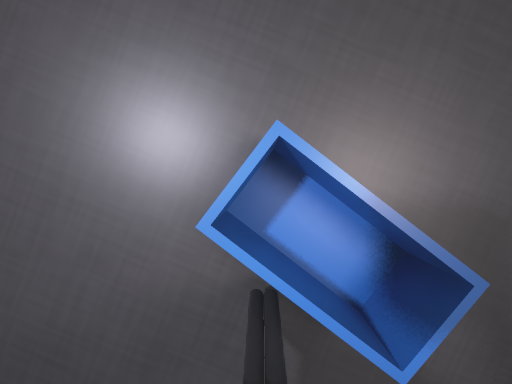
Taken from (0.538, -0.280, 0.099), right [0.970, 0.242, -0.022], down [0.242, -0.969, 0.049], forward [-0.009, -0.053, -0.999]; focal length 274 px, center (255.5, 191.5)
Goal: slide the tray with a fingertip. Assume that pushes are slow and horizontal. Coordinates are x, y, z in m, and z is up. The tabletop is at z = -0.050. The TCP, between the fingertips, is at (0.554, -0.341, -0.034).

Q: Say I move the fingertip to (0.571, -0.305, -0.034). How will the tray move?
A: It slides along with almost no turn.
